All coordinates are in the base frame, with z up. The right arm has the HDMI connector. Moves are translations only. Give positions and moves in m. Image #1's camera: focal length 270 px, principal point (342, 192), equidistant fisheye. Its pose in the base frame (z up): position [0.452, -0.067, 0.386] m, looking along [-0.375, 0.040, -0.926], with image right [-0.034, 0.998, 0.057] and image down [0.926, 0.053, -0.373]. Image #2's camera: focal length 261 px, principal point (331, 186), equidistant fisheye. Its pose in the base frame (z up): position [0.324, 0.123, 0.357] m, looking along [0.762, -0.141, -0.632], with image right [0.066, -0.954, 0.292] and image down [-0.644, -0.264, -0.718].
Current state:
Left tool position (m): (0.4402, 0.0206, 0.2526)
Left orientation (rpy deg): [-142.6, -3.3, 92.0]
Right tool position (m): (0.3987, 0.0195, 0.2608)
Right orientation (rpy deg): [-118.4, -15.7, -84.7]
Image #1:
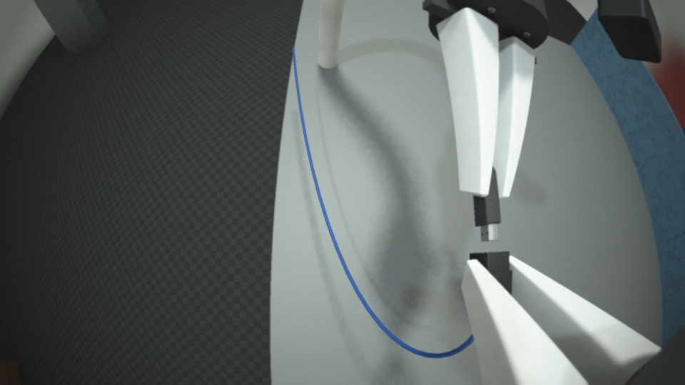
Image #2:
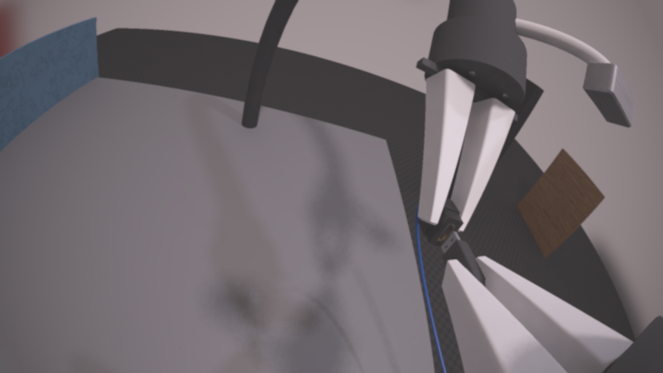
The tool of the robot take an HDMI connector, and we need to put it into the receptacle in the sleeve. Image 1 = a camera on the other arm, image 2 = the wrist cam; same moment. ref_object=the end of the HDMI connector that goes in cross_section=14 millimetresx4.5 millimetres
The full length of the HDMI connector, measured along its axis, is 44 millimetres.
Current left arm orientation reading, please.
[-142.6, -3.3, 92.0]
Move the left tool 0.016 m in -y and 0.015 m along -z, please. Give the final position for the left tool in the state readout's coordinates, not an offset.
(0.4402, 0.0046, 0.2376)
